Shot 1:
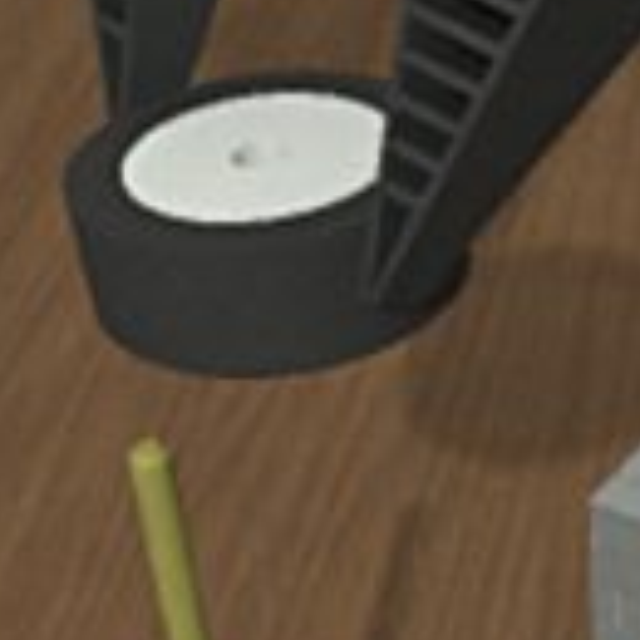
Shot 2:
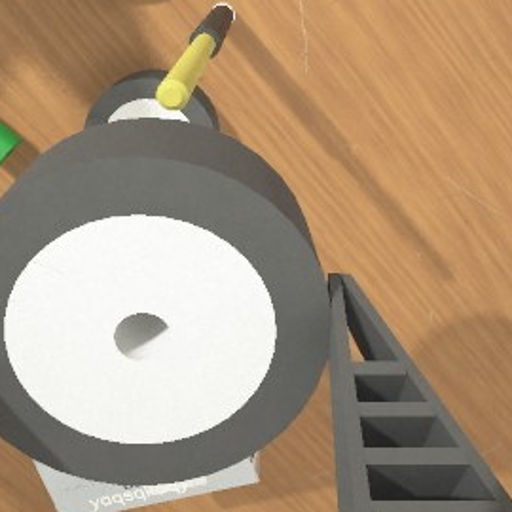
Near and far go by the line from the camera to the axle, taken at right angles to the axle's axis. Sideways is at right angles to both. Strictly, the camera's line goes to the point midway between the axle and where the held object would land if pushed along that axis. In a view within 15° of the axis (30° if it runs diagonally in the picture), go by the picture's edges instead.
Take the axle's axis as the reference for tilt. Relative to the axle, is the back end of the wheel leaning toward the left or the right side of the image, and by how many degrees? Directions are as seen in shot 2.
Toward the right side, 4 degrees
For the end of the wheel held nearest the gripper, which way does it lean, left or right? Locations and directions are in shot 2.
right
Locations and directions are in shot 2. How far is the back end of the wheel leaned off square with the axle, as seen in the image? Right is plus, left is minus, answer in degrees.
4°
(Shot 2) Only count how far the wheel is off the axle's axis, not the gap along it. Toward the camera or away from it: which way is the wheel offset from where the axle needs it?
Away
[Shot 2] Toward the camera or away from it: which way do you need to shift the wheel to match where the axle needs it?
Toward
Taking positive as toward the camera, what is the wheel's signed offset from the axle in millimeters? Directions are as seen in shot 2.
-24 mm
